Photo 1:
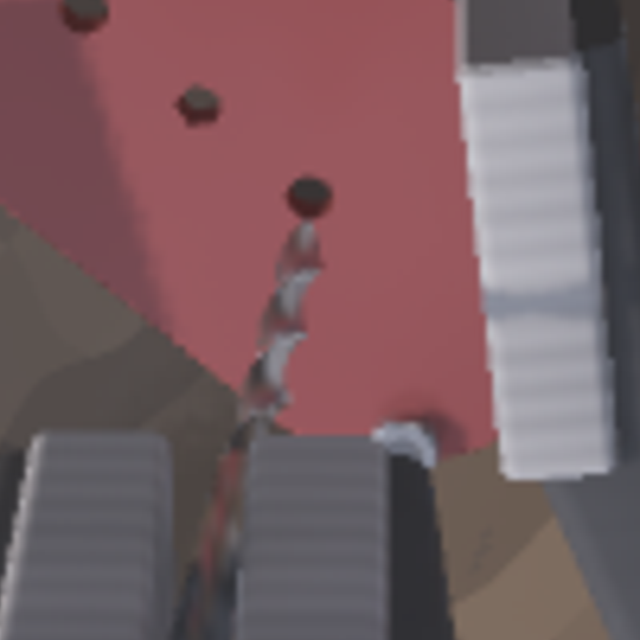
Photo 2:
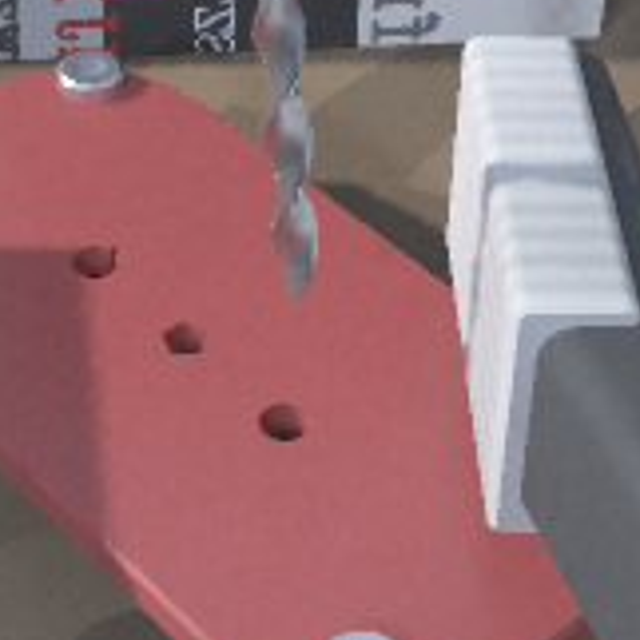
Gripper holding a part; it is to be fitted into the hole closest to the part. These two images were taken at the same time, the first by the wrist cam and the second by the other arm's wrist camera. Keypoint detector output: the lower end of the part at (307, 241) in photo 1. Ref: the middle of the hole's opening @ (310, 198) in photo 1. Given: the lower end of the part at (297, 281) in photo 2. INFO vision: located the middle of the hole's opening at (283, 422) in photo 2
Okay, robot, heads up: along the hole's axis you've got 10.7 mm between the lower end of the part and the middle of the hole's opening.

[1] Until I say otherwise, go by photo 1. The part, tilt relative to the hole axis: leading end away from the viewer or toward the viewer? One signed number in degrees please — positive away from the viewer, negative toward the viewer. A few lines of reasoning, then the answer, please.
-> Leading end at (307, 241)
30 mm back along its center line: (239, 492)
If it were straight, that would be at (282, 491)
The difference has a component of 6.3 px away from the viewer
At about 14.23 px/mm, that's 6.3 / 14.23 = 0.4 mm
Its back end leans asin(0.4 / 30) = 1° that way, so its leading end points toward the viewer
Final answer: -1
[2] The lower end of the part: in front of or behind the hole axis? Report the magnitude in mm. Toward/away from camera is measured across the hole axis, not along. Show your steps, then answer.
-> Photo 1: leading end at (307, 241), hole at (310, 198)
Photo 2: leading end at (297, 281), hole at (283, 422)
Let g be the gap along the axis, d the offset away from photo 1's camera, and s the offset to the right in photo 1
s ≈ 0.1 mm
In photo 1 it looks 2.9 mm out along the axis: 0.47 g + 0.88 d = 2.9
In photo 2 it looks 9.1 mm out along the axis: 0.69 g - 0.71 d - 0.12 s = 9.1
Solving: g = 10.7 mm, d = -2.4 mm
Final answer: In front, 2.4 mm
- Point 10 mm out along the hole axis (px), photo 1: (303, 268)
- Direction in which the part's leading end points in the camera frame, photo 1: [0.11, -0.54, 0.83]
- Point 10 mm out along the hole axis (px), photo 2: (287, 314)
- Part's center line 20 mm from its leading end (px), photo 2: (278, 37)
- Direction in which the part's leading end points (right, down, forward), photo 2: [0.08, 0.80, 0.59]
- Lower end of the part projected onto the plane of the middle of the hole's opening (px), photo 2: (292, 396)
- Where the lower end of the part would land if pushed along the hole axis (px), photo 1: (315, 167)
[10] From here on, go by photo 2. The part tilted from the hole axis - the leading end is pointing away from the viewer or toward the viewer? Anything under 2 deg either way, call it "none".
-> none
